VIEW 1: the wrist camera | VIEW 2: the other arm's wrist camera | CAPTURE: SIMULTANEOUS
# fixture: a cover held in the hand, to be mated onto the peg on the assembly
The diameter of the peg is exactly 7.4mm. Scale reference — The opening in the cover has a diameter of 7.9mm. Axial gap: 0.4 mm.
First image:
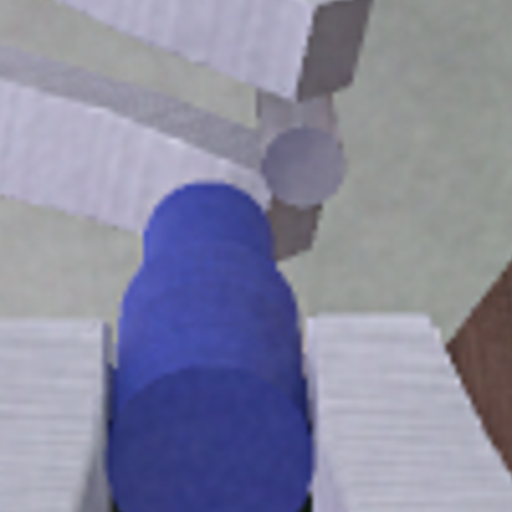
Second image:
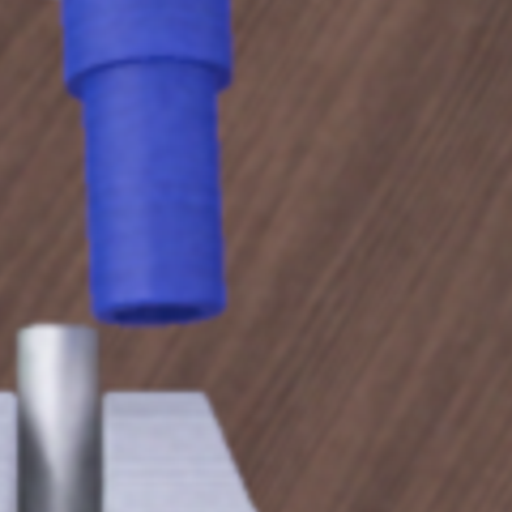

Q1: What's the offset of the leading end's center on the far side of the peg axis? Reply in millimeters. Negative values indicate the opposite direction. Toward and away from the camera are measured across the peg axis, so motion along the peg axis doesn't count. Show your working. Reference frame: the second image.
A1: The second image: leading end at (158, 314), peg at (59, 333)
The first image: leading end at (208, 241), peg at (303, 166)
Let g be the gap along the axis, d the offset away from the second image's camera, and s the offset to the right in the second image
s ≈ 8.6 mm
In the second image it looks 1.6 mm out along the axis: 0.98 g - 0.18 d + 0.01 s = 1.6
In the first image it looks -9.3 mm across the axis (right is positive): 0.93 d - 0.37 s = -9.3
Solving: g = 0.3 mm, d = -6.6 mm
Final answer: -6.6
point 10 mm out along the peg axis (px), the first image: (309, 206)
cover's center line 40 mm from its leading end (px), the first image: (209, 424)
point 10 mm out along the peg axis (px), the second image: (59, 223)
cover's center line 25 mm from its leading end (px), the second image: (146, 29)
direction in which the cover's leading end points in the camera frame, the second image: [0.04, 1.00, -0.08]
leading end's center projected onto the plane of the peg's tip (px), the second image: (158, 318)
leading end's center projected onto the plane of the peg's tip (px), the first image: (208, 240)
